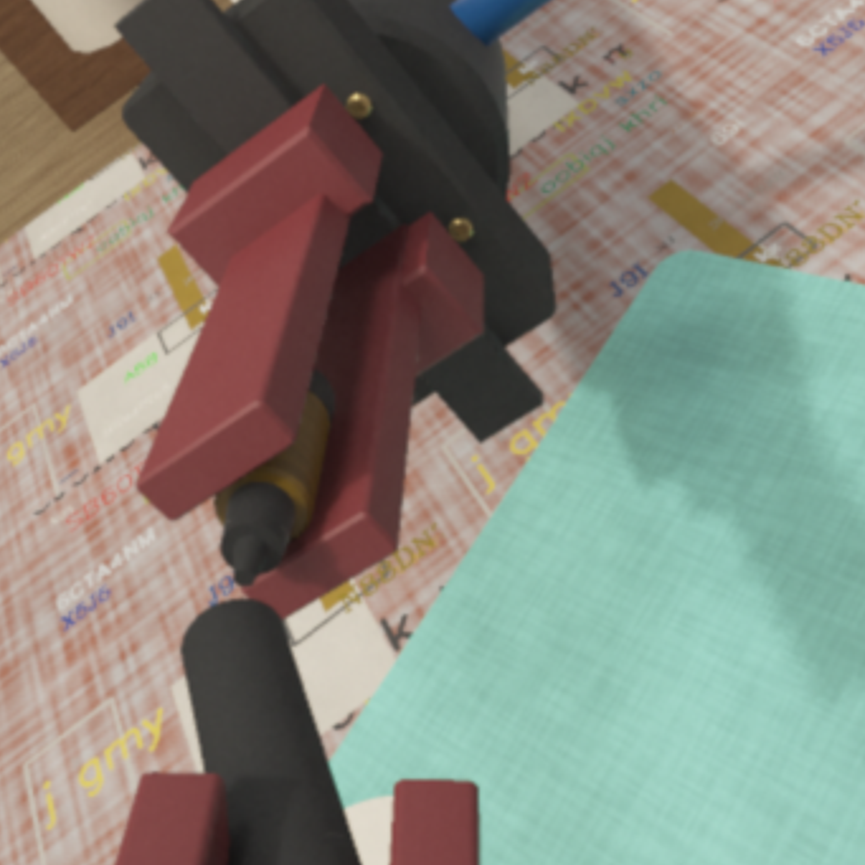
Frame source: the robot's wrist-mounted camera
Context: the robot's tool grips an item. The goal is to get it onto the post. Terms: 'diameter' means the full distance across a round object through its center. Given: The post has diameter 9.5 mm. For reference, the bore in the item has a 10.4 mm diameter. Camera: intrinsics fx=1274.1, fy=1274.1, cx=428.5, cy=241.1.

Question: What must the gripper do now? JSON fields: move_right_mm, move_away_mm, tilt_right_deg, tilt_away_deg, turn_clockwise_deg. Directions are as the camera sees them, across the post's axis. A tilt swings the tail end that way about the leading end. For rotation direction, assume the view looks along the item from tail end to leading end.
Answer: {"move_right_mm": -0.7, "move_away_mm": -2.1, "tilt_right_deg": -18, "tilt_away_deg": 9, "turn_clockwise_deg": 0}
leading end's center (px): (233, 641)
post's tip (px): (243, 578)
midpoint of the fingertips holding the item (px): (312, 858)
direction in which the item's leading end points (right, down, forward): [-0.30, -0.33, 0.90]
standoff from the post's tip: 9.1 mm
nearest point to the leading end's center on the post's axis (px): (231, 627)
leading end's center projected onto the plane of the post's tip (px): (246, 592)
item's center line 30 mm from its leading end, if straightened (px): (180, 849)
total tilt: 20°
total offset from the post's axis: 2.2 mm
